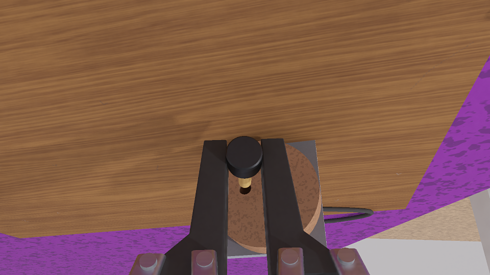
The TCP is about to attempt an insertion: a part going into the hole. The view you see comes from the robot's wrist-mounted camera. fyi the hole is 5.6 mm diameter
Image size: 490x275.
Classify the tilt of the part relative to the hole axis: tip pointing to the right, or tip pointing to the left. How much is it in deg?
left, 12 deg
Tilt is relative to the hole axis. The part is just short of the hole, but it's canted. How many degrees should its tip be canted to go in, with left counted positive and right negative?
-12°
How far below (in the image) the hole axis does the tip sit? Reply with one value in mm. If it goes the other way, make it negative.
0.2
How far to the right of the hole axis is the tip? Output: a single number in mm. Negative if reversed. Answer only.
2.0
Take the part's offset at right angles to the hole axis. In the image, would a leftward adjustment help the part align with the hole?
Yes
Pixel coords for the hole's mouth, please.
(244, 188)
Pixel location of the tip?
(244, 181)
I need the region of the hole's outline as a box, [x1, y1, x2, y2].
[238, 182, 251, 194]
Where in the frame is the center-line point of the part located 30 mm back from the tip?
(244, 153)
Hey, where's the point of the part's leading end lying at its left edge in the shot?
(238, 181)
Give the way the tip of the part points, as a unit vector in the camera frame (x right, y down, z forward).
[0.02, 0.42, 0.91]
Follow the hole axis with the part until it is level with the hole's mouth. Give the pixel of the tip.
(249, 188)
